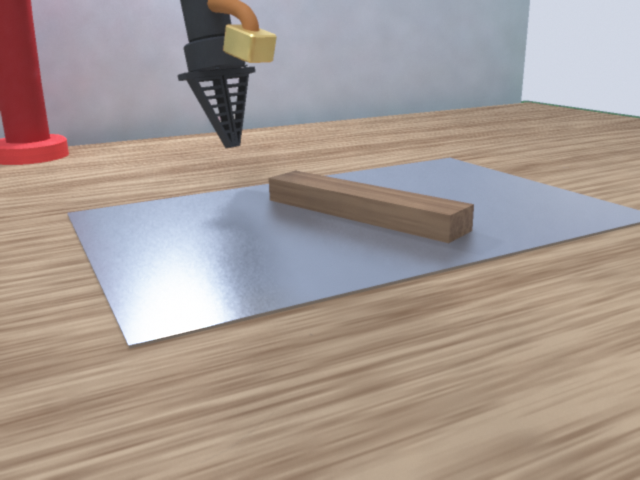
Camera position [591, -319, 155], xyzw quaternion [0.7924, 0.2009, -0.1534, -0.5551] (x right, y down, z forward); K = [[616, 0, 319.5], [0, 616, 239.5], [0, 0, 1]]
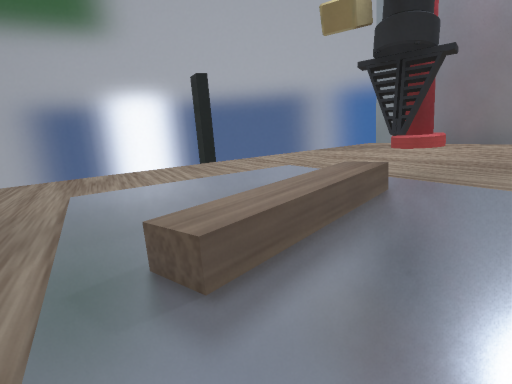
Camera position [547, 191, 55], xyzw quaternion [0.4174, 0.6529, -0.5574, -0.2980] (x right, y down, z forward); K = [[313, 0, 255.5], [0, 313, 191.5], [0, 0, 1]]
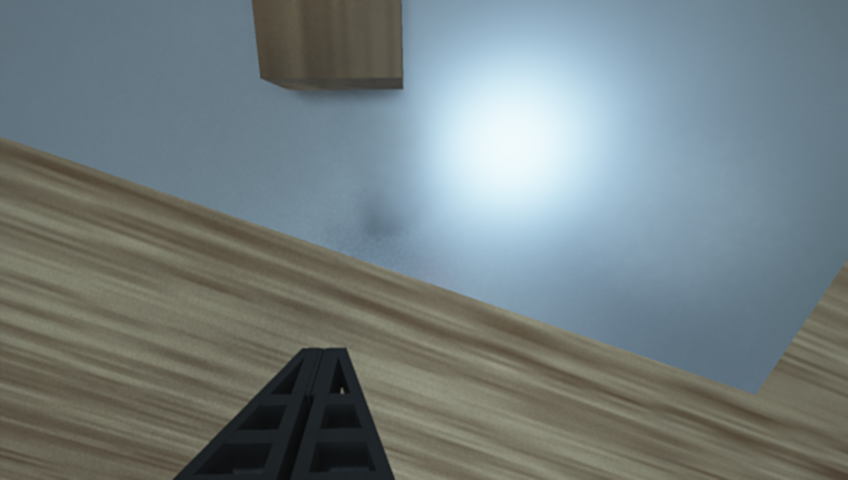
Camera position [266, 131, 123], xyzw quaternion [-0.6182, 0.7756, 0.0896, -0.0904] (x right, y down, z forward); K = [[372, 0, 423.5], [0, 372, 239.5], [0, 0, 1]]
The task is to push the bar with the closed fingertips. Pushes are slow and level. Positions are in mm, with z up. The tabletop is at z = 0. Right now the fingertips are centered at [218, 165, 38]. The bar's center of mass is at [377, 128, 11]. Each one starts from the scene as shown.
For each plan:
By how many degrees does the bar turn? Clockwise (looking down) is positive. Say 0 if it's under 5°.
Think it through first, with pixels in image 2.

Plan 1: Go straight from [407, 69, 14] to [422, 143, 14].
Center of mass: [304, 200]
Path: [193, 202] to [300, 219]
Looking along the push, its line passes 41 mm right of the center of mass.
Pushing on the right turns it counterclockwise.
Answer: -28

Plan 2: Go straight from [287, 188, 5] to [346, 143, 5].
Center of mass: [304, 200]
Path: [422, 183] to [342, 198]
Looking along the push, its line passes 7 mm right of the center of mass.
Pushing on the right turns it counterclockwise.
Answer: -13

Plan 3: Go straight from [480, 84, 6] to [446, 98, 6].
Center of mass: [304, 200]
Path: [101, 272] to [190, 244]
Looking along the push, its line passes 1 mm left of the center of mass.
That leaves almost no lever to turn it.
Answer: 0

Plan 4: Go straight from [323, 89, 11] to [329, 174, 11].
Center of mass: [304, 200]
Path: [281, 181] to [397, 185]
Looking along the push, its line passes 51 mm left of the center of mass.
Pushing on the left turns it clockwise.
Answer: 33

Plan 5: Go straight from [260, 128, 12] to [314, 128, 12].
Center of mass: [304, 200]
Path: [349, 169] to [333, 179]
The line of the push goes through the center of mass.
That leaves almost no lever to turn it.
Answer: 0

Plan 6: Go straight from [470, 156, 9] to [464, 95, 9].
Center of mass: [304, 200]
Path: [288, 286] to [154, 252]
Looking along the push, its line passes 90 mm left of the center of mass.
Pushing on the left turns it clockwise.
Answer: 19

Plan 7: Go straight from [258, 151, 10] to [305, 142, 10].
Center of mass: [304, 200]
Path: [375, 170] to [353, 179]
Looking along the push, its line passes 1 mm right of the center of mass.
That leaves almost no lever to turn it.
Answer: 0
